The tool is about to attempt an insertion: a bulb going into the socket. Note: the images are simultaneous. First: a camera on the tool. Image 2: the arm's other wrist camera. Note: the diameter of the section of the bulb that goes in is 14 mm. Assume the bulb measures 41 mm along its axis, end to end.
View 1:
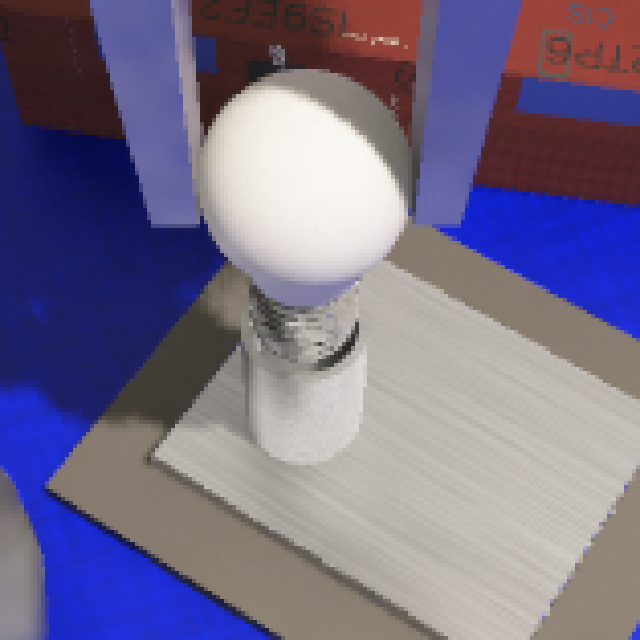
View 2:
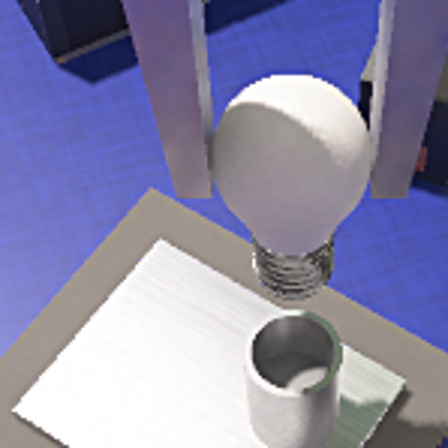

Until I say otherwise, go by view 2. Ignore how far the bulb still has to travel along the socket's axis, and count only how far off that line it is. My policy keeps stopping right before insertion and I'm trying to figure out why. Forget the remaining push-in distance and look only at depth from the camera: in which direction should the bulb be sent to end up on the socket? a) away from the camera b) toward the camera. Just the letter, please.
b
